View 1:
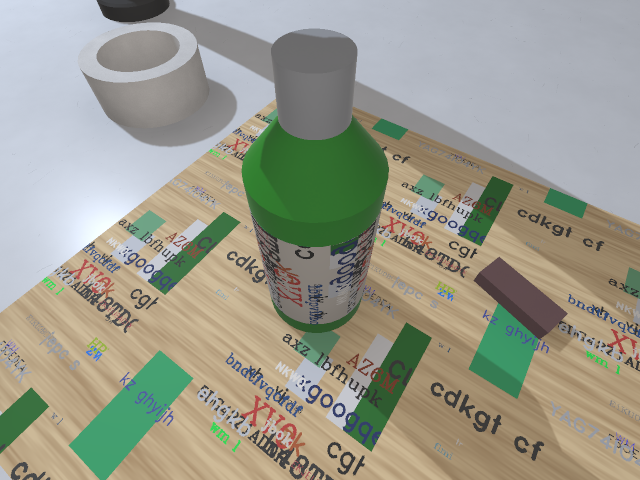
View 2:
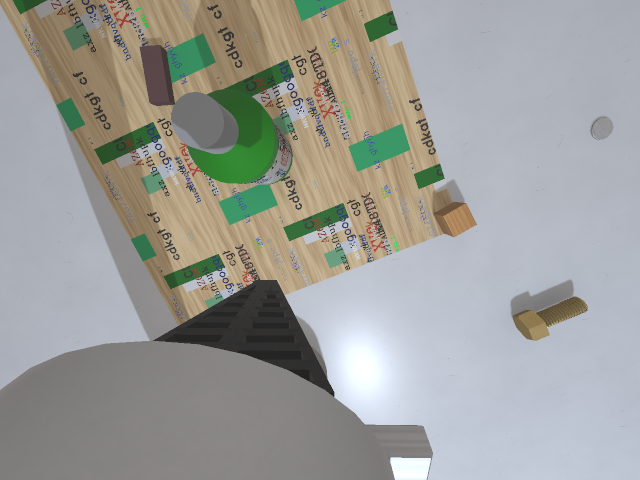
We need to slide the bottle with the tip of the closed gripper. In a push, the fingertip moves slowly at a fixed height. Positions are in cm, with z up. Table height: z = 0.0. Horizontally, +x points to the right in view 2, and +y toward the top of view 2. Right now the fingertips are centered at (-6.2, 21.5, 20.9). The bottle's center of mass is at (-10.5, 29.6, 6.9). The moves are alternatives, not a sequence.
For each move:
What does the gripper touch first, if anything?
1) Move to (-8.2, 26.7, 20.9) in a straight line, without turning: Nothing
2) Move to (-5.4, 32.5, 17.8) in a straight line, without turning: Nothing
